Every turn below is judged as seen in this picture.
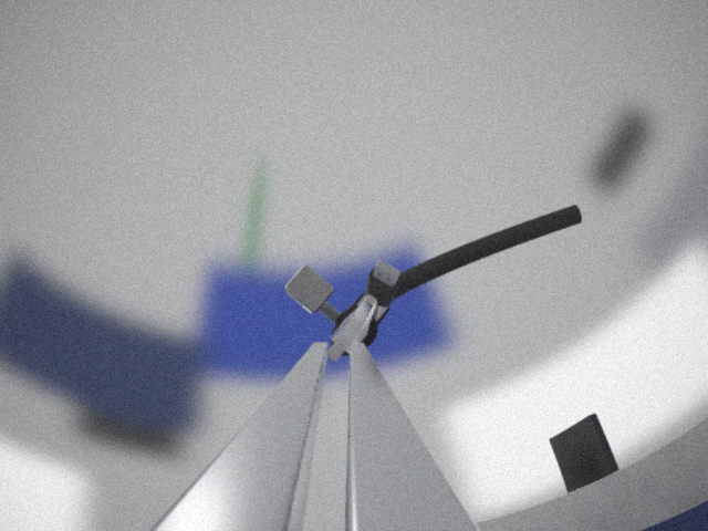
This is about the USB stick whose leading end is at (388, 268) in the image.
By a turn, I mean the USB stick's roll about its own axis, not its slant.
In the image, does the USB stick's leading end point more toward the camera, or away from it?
Toward
